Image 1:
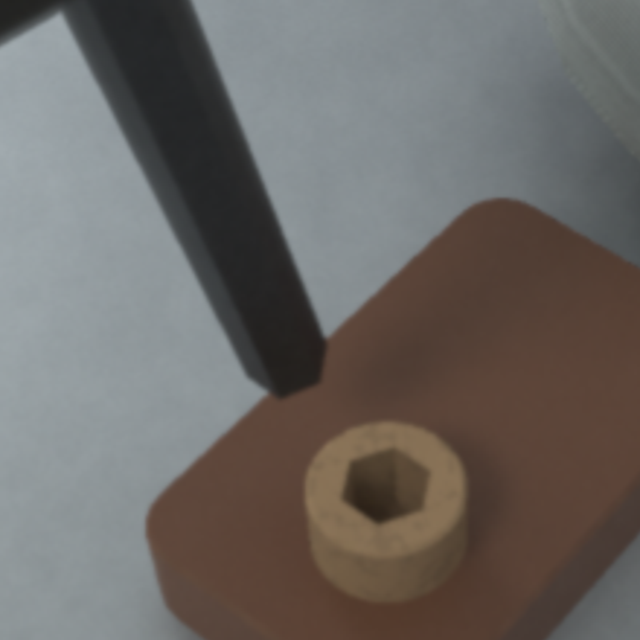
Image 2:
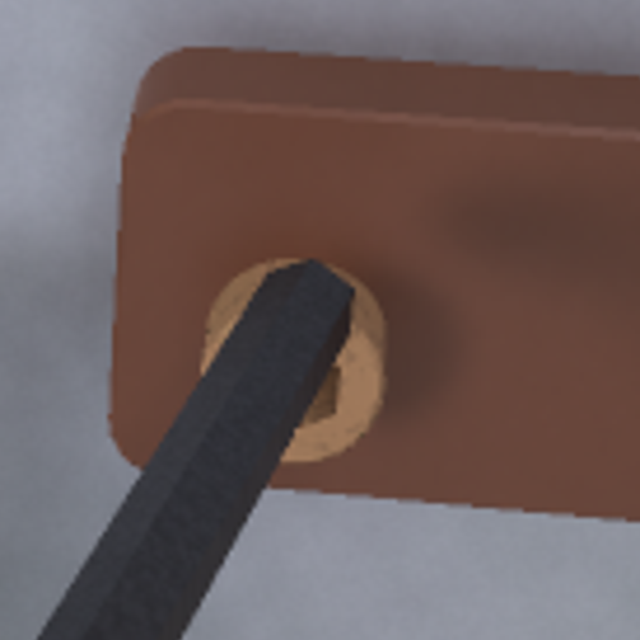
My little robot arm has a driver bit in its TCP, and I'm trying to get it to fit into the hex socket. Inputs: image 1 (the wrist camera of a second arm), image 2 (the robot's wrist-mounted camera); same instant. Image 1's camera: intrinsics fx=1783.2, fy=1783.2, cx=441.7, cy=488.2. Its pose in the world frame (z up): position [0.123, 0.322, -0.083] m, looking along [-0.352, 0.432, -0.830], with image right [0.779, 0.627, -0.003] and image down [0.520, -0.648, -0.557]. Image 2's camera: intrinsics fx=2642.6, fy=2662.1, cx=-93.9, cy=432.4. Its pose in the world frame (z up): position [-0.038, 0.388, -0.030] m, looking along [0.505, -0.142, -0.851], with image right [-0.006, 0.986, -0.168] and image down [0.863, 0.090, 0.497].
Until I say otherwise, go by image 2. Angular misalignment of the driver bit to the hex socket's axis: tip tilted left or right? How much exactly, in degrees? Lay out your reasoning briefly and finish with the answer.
Tip at [310, 300]
30 mm back along its center line: [186, 510]
If it were straight, that would be at [293, 513]
The difference has a component of 107.1 px left
At about 15.5 px/mm, that's 107.1 / 15.5 = 6.9 mm
Its rear end leans asin(6.9 / 30) = 13° that way, so its tip points right
So: right, 13 degrees
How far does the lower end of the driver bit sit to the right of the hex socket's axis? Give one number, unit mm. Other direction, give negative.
+0.9
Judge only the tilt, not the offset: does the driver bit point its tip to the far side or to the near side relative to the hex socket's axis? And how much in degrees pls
near side, 2 degrees
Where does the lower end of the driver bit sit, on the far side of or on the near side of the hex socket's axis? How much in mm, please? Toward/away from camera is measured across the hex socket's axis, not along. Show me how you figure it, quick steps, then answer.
Image 2: tip at [310, 300], hex socket at [291, 386]
Image 1: tip at [288, 363], hex socket at [386, 485]
Let g be the gap along the axis, d the offset away from image 2's camera, and s the offset to the right in image 2
s ≈ 0.9 mm
In image 2 it looks -6.5 mm out along the axis: 0.48 g + 0.87 d = -6.5
In image 1 it looks 11.2 mm out along the axis: 0.56 g - 0.56 d + 0.61 s = 11.2
Solving: g = 7.4 mm, d = -11.6 mm
So: near side, 11.6 mm
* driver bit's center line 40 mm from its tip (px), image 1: [170, 101]
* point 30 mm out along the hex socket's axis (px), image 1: [374, 261]
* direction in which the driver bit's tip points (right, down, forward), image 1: [0.12, 0.37, 0.92]
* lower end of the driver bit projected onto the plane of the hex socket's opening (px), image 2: [314, 255]
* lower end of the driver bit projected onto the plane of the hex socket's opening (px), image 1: [294, 413]
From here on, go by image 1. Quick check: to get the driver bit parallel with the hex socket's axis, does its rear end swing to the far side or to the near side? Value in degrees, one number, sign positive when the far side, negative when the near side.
+11
